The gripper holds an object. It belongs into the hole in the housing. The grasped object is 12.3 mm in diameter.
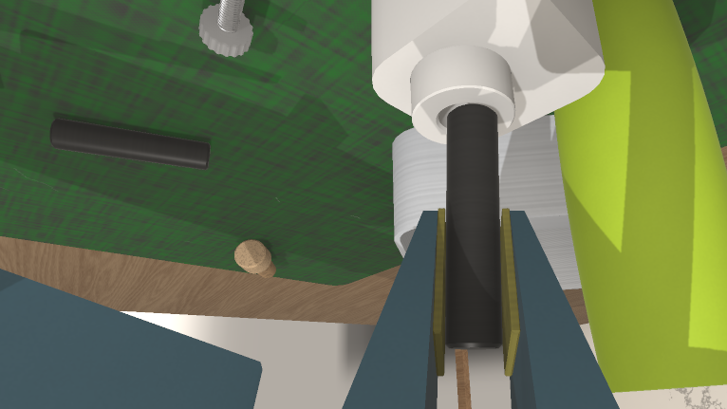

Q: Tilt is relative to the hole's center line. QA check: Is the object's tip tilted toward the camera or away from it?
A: The tip is tilted 3.8° toward the camera.
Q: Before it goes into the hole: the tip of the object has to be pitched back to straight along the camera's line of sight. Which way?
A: Away from the lens
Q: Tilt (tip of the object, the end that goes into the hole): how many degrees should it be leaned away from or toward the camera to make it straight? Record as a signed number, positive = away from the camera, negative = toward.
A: 3.8°
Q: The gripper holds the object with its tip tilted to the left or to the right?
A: The tip is tilted to the right.
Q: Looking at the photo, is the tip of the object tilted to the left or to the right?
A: To the right.
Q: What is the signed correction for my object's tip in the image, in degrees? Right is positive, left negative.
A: -4.0°
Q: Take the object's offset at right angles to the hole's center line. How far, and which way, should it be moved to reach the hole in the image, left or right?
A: 2.1 mm left
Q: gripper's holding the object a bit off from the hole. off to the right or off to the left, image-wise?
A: to the right
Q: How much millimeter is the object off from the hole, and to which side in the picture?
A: 2.1 mm to the right
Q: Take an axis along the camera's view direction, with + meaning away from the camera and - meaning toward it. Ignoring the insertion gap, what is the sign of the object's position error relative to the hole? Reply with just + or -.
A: -
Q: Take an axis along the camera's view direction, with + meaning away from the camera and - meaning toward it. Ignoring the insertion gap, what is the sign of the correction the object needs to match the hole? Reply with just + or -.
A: +
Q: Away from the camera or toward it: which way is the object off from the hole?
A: toward
